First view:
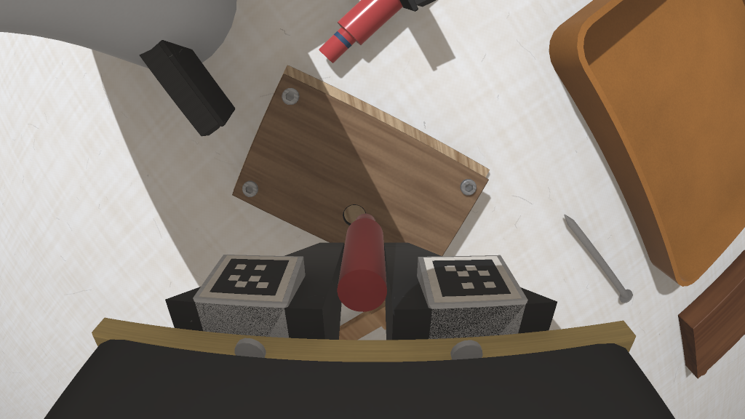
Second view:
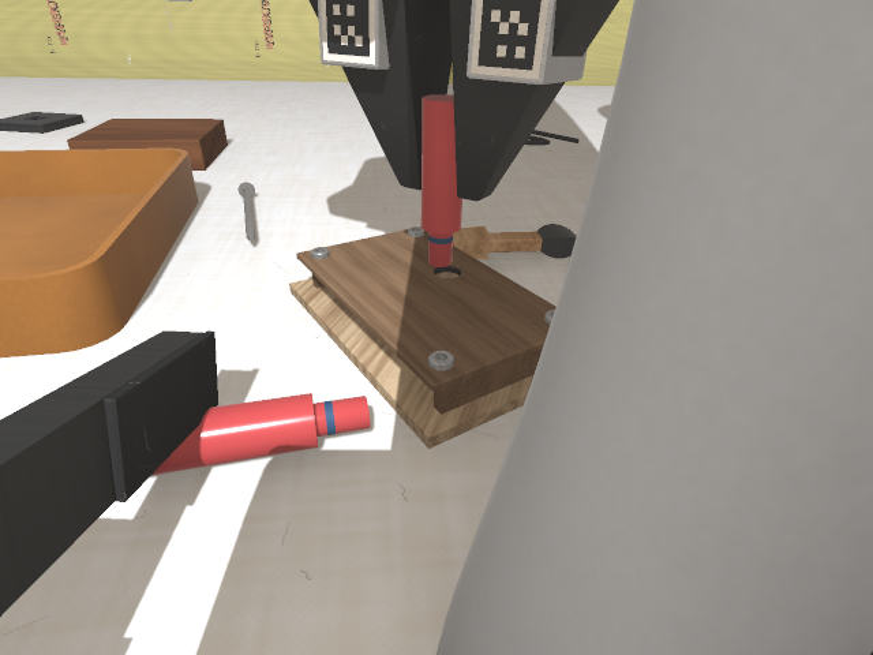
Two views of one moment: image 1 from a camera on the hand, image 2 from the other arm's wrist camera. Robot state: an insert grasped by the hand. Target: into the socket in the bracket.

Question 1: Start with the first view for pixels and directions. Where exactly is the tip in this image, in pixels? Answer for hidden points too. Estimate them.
(365, 223)
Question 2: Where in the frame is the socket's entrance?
(354, 215)
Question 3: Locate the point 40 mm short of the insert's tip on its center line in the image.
(362, 282)
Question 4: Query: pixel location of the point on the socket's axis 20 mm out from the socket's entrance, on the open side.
(351, 239)
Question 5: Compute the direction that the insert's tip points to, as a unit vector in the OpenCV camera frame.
[0.00, -0.31, 0.95]
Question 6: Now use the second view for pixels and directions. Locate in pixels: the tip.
(439, 262)
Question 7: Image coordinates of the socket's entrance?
(447, 272)
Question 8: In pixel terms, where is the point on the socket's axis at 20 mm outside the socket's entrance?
(450, 203)
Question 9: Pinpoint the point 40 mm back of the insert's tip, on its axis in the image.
(444, 115)
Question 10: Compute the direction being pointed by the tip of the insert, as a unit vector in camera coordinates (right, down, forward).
[-0.03, 0.85, 0.53]
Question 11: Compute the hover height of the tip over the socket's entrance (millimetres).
1.3 mm
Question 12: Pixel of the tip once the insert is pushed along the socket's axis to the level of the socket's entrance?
(439, 266)
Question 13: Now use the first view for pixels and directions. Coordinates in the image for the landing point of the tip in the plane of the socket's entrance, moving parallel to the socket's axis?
(365, 221)
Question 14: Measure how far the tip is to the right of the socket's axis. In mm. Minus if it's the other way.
3.8
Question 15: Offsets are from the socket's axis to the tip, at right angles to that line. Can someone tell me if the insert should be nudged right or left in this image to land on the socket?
It should be nudged left.
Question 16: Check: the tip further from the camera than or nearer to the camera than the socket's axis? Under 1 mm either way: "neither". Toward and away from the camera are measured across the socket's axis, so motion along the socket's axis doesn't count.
Further
